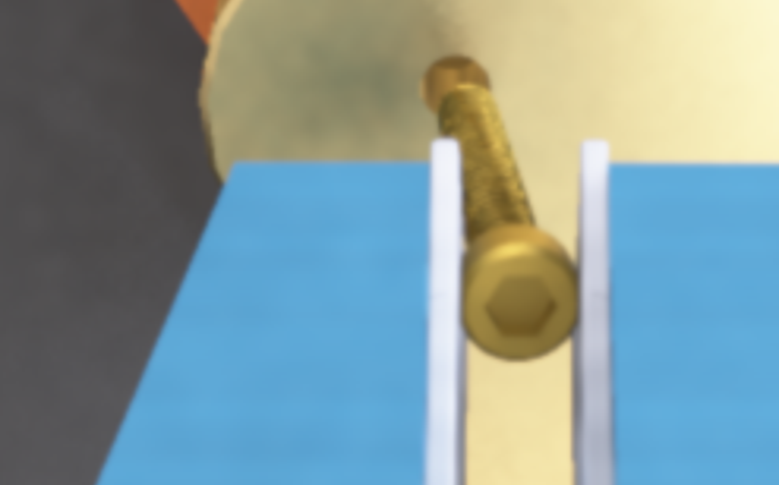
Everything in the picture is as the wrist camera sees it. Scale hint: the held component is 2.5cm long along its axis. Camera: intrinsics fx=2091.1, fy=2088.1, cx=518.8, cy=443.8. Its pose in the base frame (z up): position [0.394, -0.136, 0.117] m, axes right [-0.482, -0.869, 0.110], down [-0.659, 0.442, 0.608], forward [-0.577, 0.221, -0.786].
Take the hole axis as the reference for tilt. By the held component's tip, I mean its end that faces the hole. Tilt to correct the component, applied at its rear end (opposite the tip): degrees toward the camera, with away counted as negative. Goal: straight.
-7°
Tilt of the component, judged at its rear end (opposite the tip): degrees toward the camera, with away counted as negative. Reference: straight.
7°
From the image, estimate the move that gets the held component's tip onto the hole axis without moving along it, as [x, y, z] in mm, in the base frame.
[0.0, 0.5, 0.0]
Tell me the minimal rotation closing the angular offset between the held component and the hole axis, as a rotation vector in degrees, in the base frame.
[-6, -5, 1]
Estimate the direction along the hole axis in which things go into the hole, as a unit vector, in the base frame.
[-0.11, 0.00, -0.99]
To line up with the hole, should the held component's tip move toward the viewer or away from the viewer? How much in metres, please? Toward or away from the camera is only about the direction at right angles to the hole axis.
0.0002 m away
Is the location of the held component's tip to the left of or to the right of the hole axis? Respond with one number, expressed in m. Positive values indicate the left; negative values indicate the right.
-0.0004
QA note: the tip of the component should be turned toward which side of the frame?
Right
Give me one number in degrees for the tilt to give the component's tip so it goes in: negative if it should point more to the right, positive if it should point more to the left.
-3°
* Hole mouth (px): (455, 88)
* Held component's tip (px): (467, 113)
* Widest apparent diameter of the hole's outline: 71 px
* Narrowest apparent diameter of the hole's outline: 66 px
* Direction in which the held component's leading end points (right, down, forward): [-0.10, -0.43, 0.90]
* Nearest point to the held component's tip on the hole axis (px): (458, 117)
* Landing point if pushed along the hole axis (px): (464, 84)
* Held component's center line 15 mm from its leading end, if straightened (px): (480, 261)
